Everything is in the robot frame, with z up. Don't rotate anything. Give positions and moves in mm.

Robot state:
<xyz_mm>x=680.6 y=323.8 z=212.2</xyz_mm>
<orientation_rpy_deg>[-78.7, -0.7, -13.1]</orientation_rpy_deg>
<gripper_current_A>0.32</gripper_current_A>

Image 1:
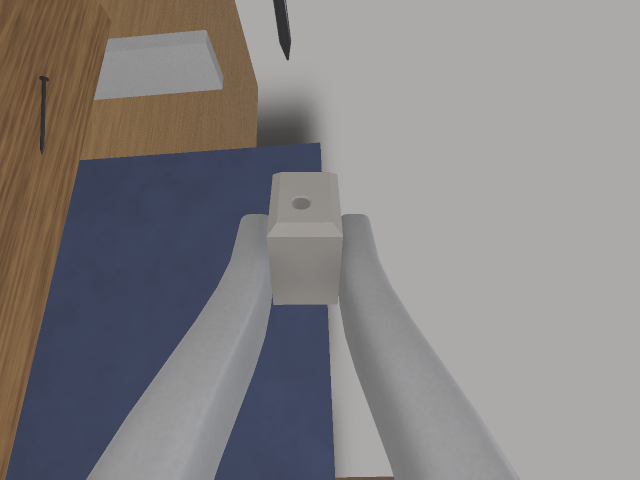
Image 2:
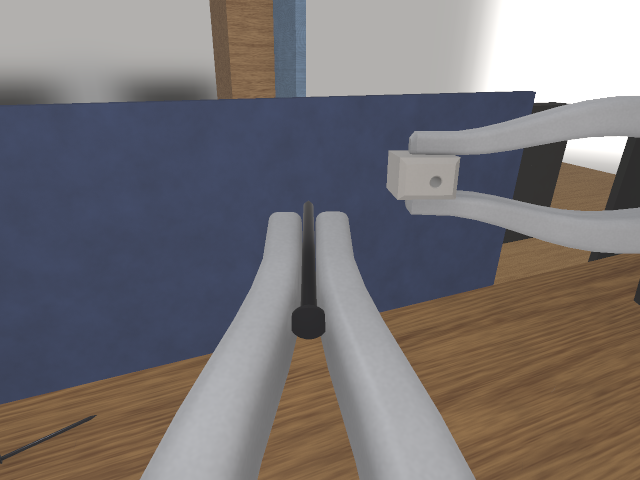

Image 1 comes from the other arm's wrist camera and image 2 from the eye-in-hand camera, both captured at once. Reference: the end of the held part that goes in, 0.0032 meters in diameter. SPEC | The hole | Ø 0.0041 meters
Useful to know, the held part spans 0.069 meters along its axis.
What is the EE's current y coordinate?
323.8
